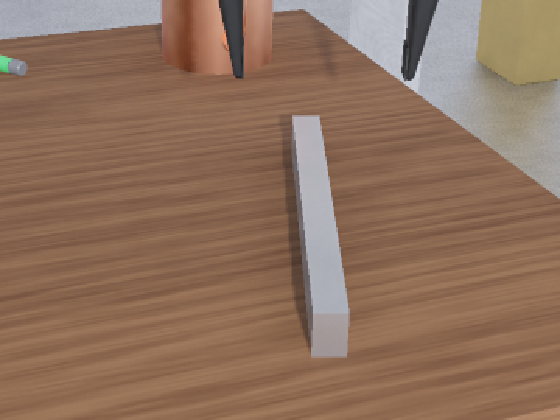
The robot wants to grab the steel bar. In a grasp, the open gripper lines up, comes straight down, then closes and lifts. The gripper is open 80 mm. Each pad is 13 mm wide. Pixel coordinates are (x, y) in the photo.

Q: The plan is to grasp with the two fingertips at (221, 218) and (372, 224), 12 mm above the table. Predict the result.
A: It's held firmly, and lifts cleanly.
